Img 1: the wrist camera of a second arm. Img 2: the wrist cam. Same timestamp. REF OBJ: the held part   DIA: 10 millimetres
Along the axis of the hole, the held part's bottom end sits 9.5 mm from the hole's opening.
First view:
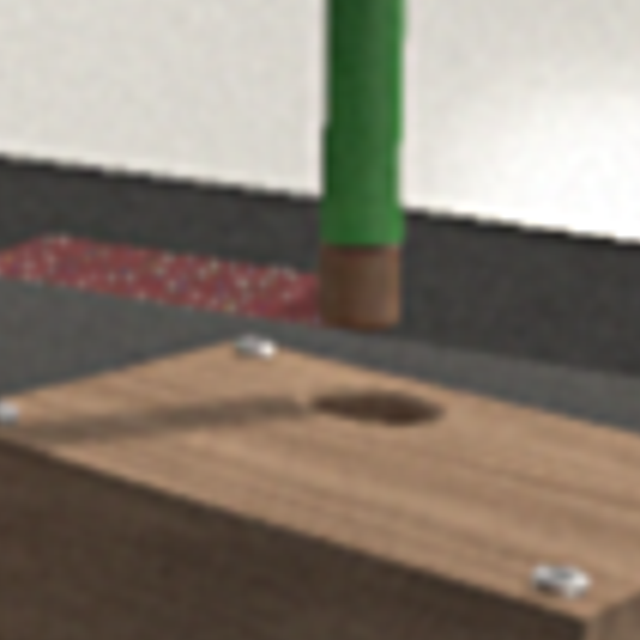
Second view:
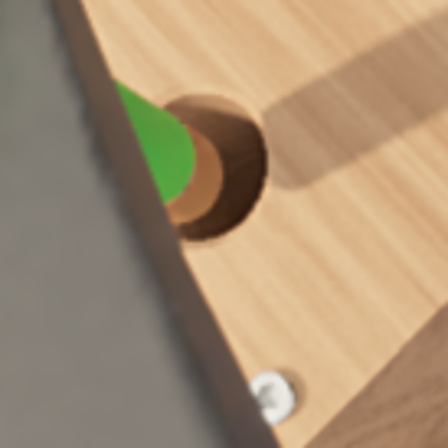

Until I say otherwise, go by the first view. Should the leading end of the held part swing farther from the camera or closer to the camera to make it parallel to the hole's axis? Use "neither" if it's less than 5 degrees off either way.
neither
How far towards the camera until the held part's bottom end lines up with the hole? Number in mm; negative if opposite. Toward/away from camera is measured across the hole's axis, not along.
+2.7
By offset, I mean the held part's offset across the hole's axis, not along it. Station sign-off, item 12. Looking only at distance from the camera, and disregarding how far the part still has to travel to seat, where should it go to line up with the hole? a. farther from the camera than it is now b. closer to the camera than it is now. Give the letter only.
b
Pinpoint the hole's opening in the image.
(371, 404)
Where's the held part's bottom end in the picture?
(357, 325)
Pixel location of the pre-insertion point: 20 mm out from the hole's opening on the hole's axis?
(388, 249)
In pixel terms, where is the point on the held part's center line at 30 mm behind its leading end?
(363, 88)
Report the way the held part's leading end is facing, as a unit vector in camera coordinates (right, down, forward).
[0.03, 0.98, 0.19]
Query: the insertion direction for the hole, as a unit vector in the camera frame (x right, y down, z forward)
[-0.04, 0.97, 0.23]
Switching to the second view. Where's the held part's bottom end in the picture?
(179, 176)
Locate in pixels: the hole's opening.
(195, 164)
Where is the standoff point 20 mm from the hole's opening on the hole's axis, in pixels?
(127, 120)
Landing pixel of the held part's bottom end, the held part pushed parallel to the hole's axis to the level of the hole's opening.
(210, 195)
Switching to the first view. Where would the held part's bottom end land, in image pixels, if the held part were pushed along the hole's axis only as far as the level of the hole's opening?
(349, 397)
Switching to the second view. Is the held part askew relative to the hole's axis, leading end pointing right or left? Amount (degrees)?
Left, 3.6 degrees
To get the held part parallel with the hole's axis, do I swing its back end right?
No
